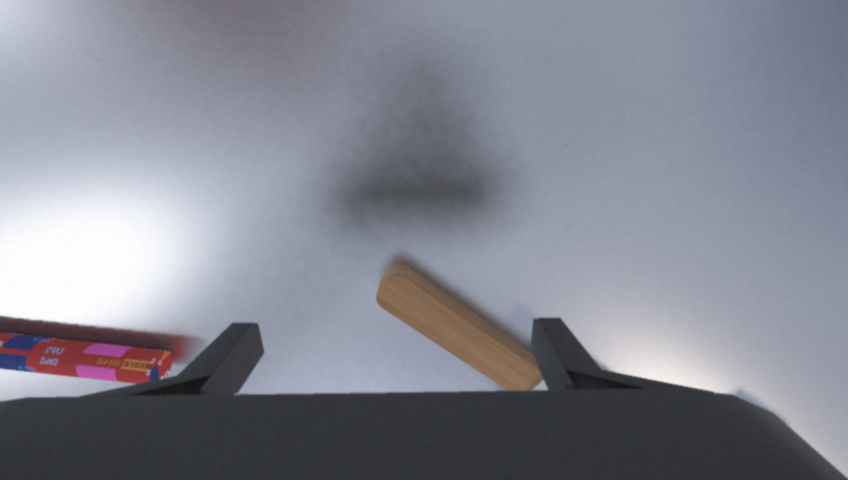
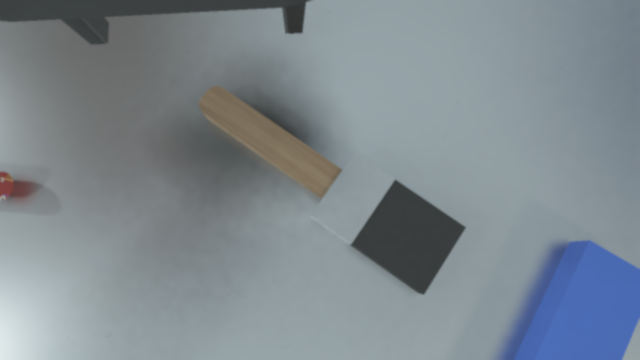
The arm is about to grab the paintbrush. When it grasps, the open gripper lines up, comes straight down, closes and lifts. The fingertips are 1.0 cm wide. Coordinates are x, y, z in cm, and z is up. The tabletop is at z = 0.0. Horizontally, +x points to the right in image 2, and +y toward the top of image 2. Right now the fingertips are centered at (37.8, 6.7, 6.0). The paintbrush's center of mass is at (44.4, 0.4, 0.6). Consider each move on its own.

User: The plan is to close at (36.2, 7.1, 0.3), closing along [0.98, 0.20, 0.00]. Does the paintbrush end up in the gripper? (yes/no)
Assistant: no

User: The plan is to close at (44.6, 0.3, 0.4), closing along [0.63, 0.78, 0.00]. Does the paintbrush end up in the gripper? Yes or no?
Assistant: Yes

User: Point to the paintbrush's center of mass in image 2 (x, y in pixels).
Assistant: (339, 189)

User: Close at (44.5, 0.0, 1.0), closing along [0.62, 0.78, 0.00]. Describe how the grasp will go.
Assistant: It's held firmly, and lifts cleanly.

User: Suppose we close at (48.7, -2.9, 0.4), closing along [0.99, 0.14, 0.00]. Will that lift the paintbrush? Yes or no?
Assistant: No

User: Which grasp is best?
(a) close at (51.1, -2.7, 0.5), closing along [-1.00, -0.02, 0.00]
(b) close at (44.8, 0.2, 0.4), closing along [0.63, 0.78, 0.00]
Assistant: (b)

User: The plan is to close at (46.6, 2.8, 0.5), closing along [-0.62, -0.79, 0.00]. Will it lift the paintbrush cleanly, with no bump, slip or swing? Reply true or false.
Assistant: false

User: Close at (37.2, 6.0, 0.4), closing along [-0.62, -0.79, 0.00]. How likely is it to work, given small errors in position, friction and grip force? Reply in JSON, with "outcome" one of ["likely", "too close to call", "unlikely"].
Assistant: {"outcome": "too close to call"}

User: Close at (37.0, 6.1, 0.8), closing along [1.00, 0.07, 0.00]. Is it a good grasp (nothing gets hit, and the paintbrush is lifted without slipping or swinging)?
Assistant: No

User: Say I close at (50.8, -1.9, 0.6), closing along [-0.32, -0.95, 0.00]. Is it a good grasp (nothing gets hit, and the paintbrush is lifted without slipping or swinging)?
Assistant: No.
